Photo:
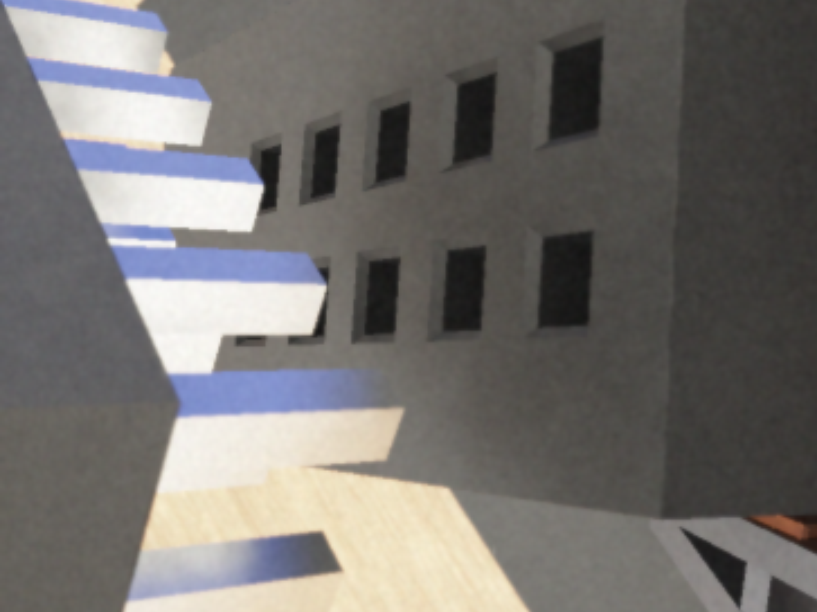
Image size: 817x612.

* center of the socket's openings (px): x=380, y=217
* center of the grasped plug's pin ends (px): x=228, y=268
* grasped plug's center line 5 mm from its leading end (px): x=113, y=264
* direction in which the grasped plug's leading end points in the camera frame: [0.74, 0.03, 0.68]
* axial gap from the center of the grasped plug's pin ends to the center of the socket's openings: 7.3 mm
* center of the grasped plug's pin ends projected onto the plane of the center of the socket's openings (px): x=374, y=284
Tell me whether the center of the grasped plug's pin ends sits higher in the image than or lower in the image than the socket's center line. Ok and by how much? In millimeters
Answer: 3.4 mm lower
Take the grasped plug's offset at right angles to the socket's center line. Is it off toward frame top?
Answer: No
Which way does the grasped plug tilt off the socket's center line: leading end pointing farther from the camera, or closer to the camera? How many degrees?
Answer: 1° farther
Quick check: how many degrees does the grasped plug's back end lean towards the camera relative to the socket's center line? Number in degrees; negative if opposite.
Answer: 1
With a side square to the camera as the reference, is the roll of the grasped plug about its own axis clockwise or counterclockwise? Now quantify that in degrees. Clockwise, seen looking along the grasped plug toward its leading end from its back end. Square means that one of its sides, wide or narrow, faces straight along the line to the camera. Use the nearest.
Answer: 32° clockwise
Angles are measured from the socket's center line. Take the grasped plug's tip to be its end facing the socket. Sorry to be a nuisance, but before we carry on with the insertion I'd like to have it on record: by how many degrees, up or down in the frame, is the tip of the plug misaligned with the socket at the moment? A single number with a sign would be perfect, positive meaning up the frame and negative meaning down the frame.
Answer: +4°
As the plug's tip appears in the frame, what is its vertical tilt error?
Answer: Tip tilted up
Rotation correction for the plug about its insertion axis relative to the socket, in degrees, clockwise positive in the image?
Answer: -36
